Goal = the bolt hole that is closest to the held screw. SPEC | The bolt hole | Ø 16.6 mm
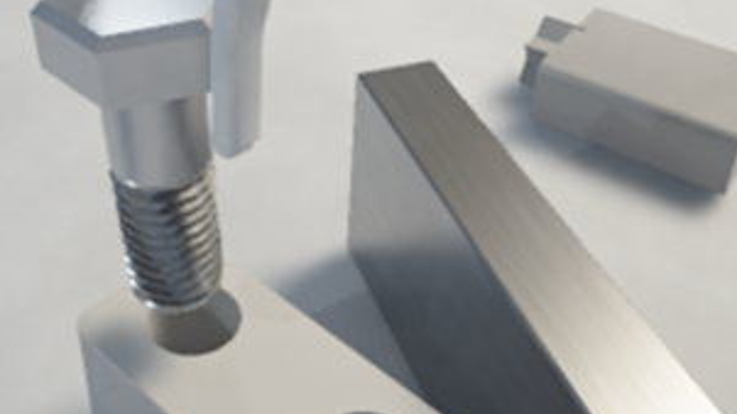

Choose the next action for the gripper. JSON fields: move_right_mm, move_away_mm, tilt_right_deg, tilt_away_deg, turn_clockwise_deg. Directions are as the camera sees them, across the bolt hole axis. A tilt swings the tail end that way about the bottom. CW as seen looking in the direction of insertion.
{"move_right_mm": 2.4, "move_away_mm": 1.7, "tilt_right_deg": 2, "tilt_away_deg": 2, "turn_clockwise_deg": 0}
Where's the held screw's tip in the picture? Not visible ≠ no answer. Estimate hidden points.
[177, 277]
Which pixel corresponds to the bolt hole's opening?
[194, 318]
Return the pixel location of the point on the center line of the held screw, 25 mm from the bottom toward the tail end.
[161, 163]
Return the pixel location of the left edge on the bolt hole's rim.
[146, 323]
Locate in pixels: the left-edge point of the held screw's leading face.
[133, 282]
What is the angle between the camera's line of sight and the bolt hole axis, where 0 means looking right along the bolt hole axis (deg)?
41.9
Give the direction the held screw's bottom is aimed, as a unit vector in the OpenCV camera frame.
[0.03, 0.81, 0.58]
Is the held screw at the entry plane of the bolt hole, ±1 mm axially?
no
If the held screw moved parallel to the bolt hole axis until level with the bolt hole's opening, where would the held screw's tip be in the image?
[181, 327]
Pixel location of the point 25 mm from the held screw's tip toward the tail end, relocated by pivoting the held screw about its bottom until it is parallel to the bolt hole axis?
[167, 159]
